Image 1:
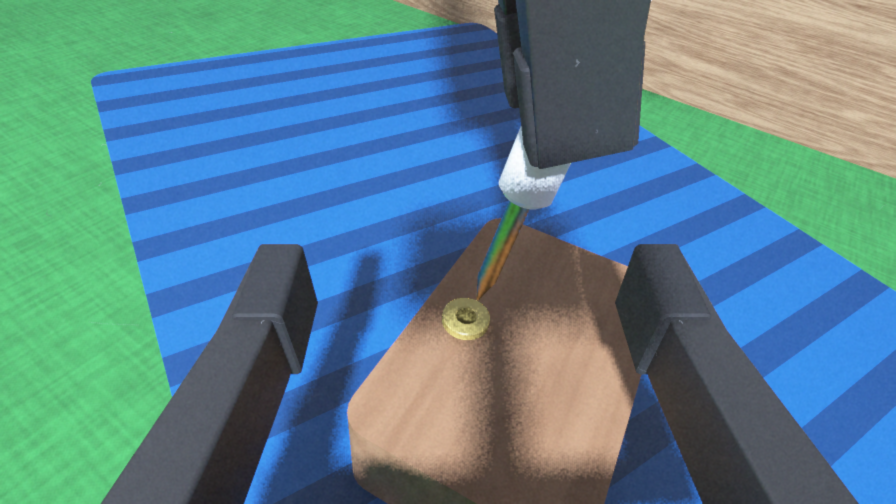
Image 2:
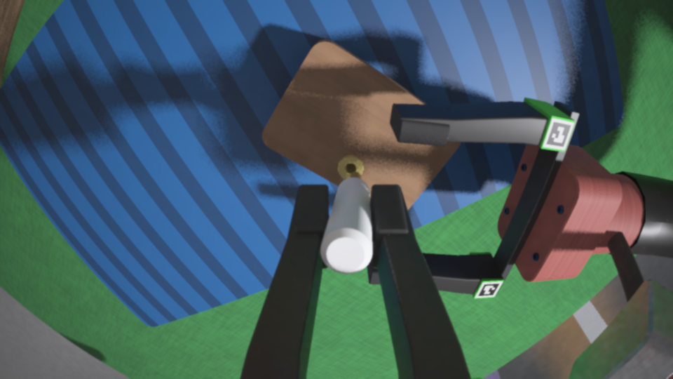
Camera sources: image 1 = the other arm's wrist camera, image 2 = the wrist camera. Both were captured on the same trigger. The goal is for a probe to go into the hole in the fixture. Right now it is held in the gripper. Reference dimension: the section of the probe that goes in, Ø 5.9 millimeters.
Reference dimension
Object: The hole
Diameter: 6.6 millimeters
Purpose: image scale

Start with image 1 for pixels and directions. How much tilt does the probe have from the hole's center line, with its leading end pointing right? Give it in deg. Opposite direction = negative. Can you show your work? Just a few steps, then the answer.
Leading end at (477, 299)
30 mm back along its center line: (512, 219)
If it were straight, that would be at (492, 224)
The difference has a component of 19.3 px right
At about 3.76 px/mm, that's 19.3 / 3.76 = 5.1 mm
Its tail end leans asin(5.1 / 30) = 10° that way, so its leading end points left
=> -10

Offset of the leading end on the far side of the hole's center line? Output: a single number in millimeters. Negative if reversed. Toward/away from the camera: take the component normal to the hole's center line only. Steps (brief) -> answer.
Image 1: leading end at (477, 299), hole at (466, 315)
Image 2: leading end at (356, 173), hole at (350, 168)
Let g be the gap along the axis, d the offset away from image 1's camera, and s the offset to the right in image 1
s ≈ 2.5 mm
In image 1 it looks 5.4 mm out along the axis: 0.64 g + 0.77 d - 0.01 s = 5.4
In image 2 it looks 2.6 mm across the axis (right is positive): -0.92 d + 0.39 s = 2.6
Solving: g = 10.6 mm, d = -1.8 mm
=> -1.8

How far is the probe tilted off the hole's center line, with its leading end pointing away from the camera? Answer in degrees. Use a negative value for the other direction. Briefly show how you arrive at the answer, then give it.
If it were straight, the probe would be seen about 42° from end-on
It's seen about 51° from end-on
Its tail end leans 51 - 42 = 9° farther from the camera, so its leading end points closer to the camera
=> -9

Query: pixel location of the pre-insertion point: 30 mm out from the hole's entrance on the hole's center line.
(478, 247)

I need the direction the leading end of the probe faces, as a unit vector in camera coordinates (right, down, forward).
[-0.28, 0.77, 0.57]

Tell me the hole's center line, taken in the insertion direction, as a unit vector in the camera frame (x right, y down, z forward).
[-0.09, 0.72, 0.69]

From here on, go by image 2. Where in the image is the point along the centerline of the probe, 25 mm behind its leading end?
(354, 184)

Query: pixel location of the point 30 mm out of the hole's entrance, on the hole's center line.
(354, 192)

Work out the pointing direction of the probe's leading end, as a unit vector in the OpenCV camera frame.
[0.08, -0.28, 0.96]

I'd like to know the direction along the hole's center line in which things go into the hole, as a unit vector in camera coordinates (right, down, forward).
[-0.02, -0.47, 0.88]

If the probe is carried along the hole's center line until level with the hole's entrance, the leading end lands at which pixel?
(354, 165)

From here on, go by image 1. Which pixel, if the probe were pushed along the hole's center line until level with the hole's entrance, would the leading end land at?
(473, 320)
